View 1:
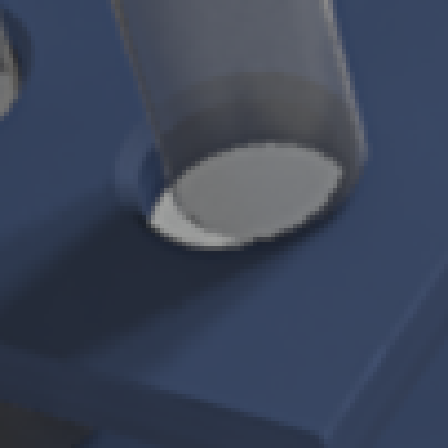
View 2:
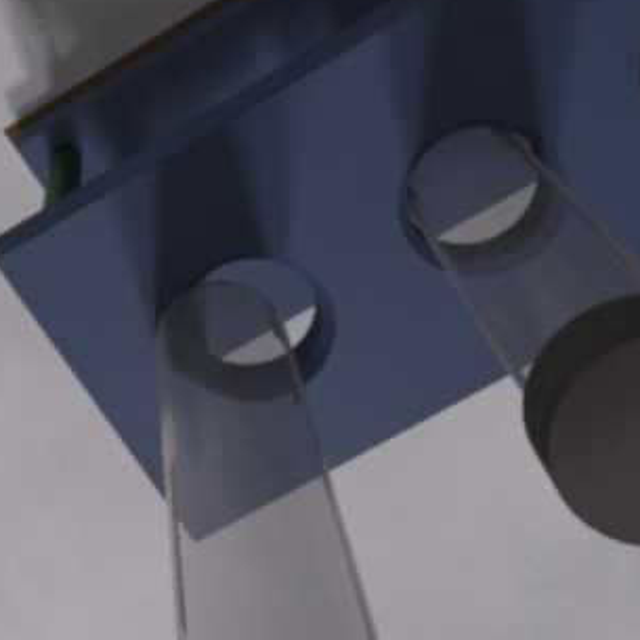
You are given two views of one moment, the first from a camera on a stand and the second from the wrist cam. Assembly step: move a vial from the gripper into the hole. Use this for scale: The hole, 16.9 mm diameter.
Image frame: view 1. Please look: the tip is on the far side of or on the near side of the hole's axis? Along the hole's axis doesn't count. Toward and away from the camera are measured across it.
Near side
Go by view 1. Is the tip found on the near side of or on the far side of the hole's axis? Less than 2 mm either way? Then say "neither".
Near side
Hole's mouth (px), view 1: (236, 157)
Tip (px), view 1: (270, 175)
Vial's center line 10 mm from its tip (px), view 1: (242, 78)
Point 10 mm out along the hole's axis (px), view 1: (210, 59)
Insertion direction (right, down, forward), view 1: [0.17, 0.57, 0.80]
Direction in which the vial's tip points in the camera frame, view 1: [0.18, 0.56, 0.81]
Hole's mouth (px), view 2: (253, 328)
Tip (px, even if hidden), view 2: (220, 338)
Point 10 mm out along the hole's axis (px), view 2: (263, 372)
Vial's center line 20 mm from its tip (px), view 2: (237, 429)
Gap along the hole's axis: 0.3 mm
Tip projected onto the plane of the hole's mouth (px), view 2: (220, 336)
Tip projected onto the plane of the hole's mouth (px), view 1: (271, 177)
